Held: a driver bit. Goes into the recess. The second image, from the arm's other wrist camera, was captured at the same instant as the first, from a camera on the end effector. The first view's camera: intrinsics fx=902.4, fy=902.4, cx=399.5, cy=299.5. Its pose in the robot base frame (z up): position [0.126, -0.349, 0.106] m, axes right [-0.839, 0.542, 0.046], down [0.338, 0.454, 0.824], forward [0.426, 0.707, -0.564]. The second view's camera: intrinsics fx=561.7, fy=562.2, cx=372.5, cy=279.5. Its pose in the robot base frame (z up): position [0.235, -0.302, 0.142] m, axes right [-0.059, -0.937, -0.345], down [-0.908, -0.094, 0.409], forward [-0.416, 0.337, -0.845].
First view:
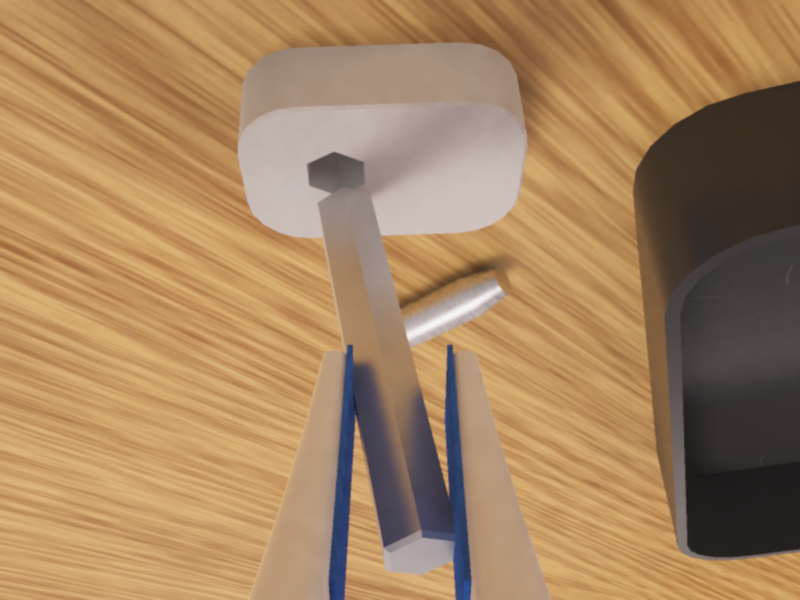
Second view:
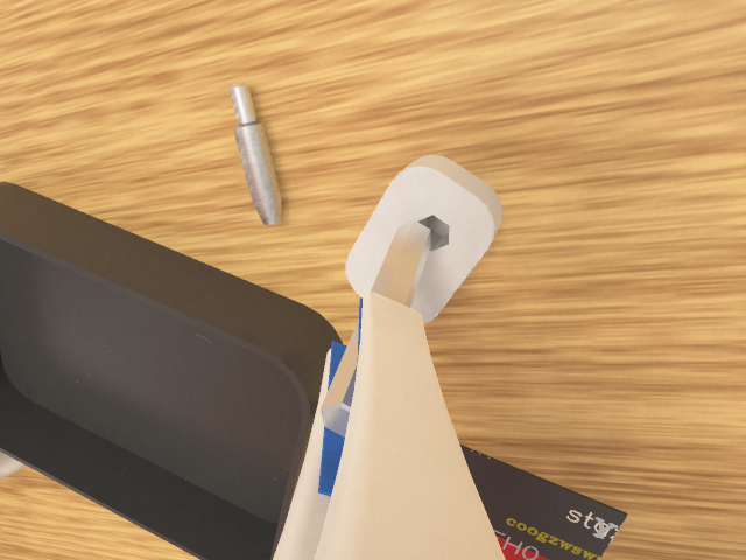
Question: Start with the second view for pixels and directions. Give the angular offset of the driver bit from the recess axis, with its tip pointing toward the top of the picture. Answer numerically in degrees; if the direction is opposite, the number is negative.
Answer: 12
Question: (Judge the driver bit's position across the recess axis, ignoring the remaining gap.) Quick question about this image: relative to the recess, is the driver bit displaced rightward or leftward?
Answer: It's displaced leftward.
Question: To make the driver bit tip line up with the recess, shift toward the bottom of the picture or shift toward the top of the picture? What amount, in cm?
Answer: 0.06 cm down
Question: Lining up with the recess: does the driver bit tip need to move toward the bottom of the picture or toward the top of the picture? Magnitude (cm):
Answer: 0.06 cm down
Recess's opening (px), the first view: (336, 174)
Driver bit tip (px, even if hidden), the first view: (344, 208)
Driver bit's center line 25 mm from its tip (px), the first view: (371, 327)
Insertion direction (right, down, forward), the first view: [-0.05, -0.82, 0.56]
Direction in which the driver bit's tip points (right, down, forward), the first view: [-0.18, -0.70, 0.69]
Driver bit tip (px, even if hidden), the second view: (415, 235)
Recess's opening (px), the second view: (432, 233)
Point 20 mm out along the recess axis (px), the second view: (409, 264)
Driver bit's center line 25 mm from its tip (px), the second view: (391, 298)
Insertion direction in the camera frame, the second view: [0.34, -0.41, 0.84]
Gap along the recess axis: 0.41 cm
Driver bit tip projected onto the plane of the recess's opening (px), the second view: (419, 229)
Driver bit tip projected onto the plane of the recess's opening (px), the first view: (344, 188)
